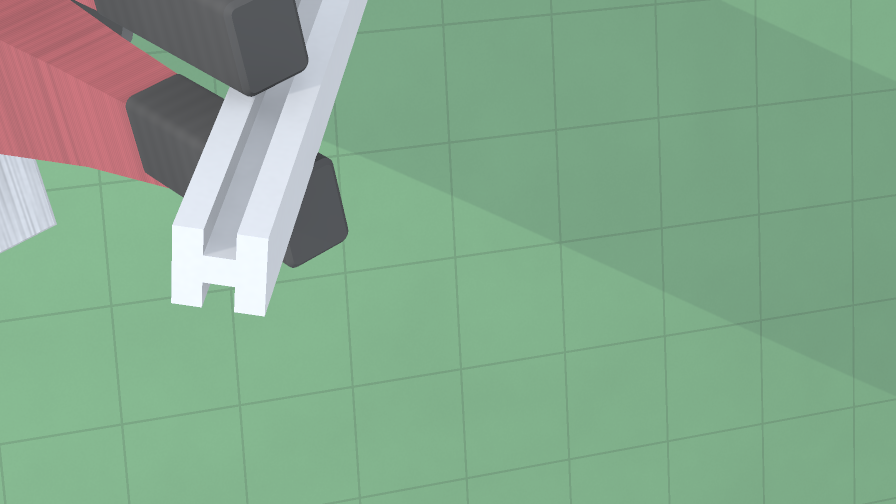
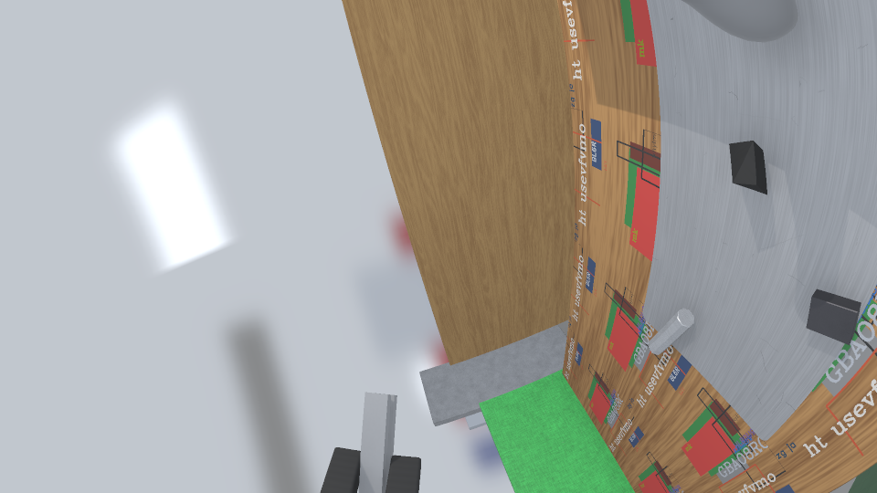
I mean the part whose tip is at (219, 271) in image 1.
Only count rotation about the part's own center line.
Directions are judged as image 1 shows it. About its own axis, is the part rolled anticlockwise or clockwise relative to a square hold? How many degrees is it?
Clockwise, 15 degrees
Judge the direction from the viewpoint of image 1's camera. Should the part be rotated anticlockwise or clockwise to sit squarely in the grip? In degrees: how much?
Anticlockwise, 15 degrees
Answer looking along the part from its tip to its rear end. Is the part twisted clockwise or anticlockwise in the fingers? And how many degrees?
Clockwise, 15 degrees
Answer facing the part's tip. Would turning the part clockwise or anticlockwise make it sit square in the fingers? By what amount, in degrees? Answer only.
Anticlockwise, 15 degrees
